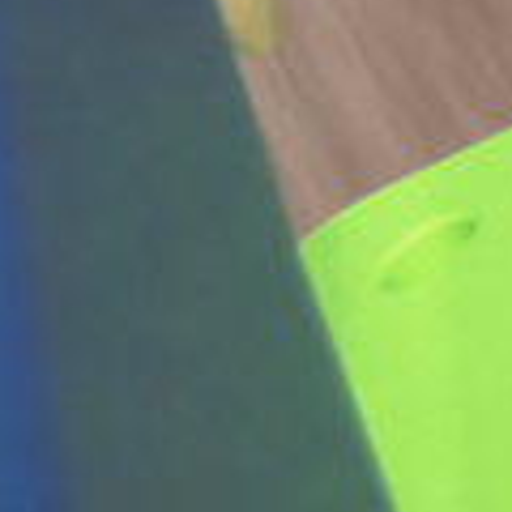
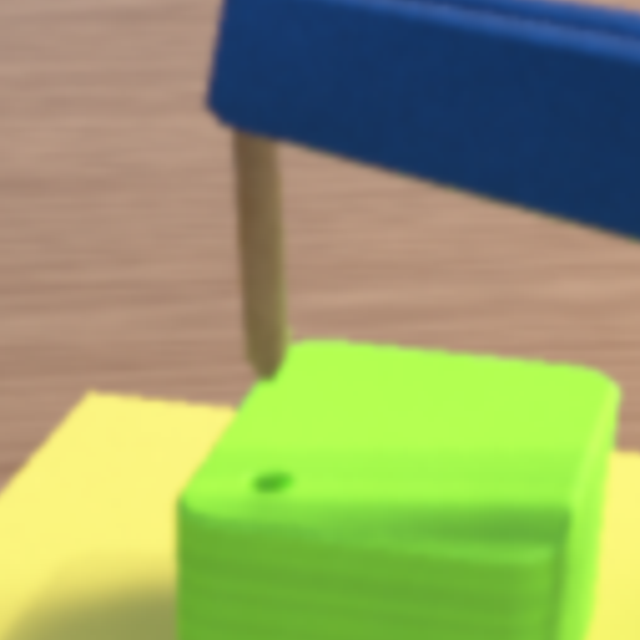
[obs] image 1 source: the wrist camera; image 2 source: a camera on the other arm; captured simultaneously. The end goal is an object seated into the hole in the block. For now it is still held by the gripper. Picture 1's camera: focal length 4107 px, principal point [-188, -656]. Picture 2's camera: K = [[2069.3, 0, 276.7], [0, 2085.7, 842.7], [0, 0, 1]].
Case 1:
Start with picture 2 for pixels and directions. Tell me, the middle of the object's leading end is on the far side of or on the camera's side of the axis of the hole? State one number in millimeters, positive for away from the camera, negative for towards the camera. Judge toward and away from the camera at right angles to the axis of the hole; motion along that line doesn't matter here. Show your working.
Picture 2: lower end at [268, 381], hole at [269, 481]
Picture 1: lower end at [262, 47], hole at [424, 250]
Let g be the gap along the axis, d the offset away from picture 2's camera, and s the offset to the right in picture 2
s ≈ 0.0 mm
In picture 2 it looks 8.8 mm out along the axis: 0.91 g + 0.42 d = 8.8
In picture 1 it looks -0.7 mm across the axis (right is positive): 0.99 d - 0.15 s = -0.7
Solving: g = 10.0 mm, d = -0.7 mm
Answer: -0.7
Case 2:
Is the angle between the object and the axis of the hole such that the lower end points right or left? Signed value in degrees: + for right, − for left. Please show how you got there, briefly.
Lower end at [268, 381]
20 mm back along its center line: [256, 157]
If it were straight, that would be at [268, 156]
The difference has a component of 12.0 px left
At about 11.77 px/mm, that's 12.0 / 11.77 = 1.0 mm
Its upper end leans asin(1.0 / 20) = 3° that way, so its lower end points right
Answer: 3
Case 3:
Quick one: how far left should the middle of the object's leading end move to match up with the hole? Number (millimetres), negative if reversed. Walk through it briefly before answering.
Lower end at [268, 381], hole at [269, 481]
Gap along the axis ≈ 10.0 mm
Pushed straight in, it lands at [268, 484]
Its miss has a component of 0.4 px left
Scale that way ≈ 10.71 px/mm
Offset = 0.4 / 10.71 = 0.0 mm
Answer: 0.0
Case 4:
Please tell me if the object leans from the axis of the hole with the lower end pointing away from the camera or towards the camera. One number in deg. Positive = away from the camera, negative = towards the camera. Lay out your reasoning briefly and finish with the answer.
If it were straight, the object would be seen about 68° from end-on
It's seen about 67° from end-on
Its upper end leans 68 - 67 = 1° towards the camera, so its lower end points away from the camera
Answer: 1
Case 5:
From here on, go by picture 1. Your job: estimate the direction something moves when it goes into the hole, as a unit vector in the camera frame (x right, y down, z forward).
[0.57, 0.82, 0.11]
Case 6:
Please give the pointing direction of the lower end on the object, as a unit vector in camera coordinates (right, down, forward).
[0.57, 0.82, 0.06]
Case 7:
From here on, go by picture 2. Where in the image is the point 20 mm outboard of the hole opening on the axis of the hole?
[268, 270]
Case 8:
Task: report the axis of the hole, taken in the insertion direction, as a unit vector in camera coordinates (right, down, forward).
[0.00, 0.82, 0.57]
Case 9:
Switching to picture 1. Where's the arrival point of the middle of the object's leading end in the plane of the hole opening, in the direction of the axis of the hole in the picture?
[409, 259]
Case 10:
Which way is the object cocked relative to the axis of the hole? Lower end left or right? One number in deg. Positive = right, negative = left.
0
